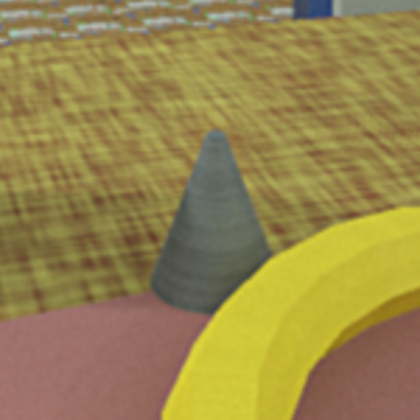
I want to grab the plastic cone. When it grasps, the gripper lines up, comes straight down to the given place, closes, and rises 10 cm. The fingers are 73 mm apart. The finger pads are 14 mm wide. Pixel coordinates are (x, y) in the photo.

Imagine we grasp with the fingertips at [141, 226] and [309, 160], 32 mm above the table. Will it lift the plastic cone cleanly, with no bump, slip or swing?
Yes.
